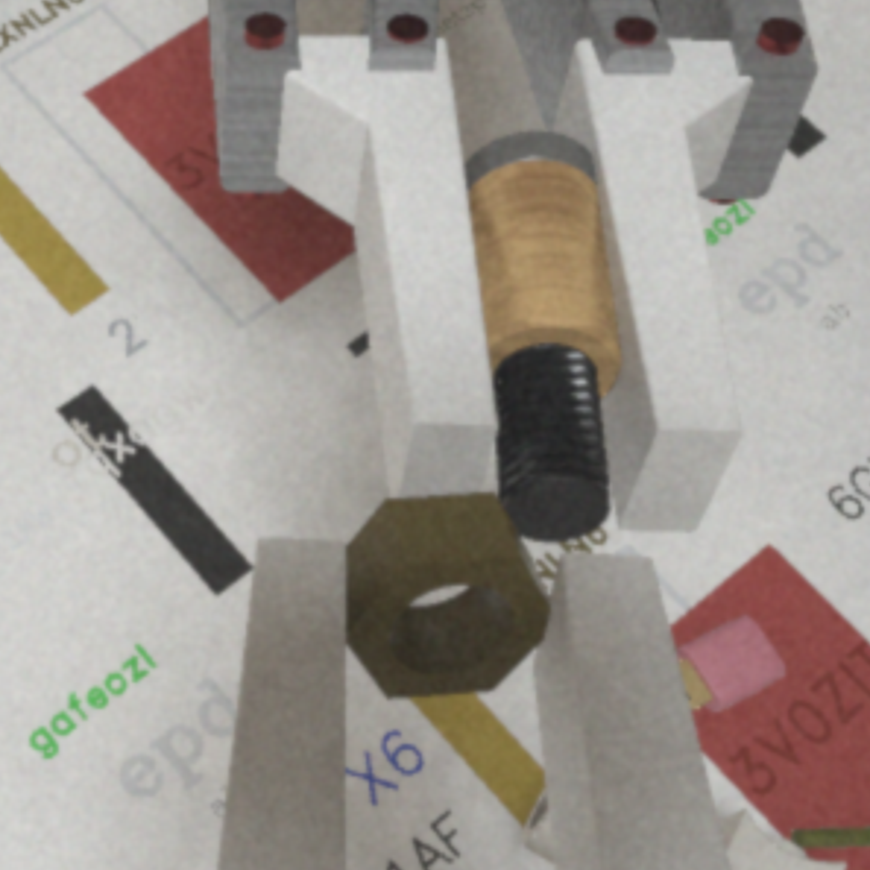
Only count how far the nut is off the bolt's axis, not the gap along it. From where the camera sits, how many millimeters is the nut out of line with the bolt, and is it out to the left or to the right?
11.2 mm, to the left
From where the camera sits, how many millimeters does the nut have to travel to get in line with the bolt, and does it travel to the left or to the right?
11.2 mm, to the right
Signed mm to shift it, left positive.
-11.2 mm
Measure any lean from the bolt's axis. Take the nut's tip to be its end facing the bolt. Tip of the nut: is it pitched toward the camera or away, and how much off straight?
Away, 9°
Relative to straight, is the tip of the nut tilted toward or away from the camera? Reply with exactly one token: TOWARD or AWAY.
AWAY
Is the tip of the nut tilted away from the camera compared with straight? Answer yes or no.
yes
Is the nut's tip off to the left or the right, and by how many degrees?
The left, 13°
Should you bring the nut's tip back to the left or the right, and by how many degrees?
The right, 13°
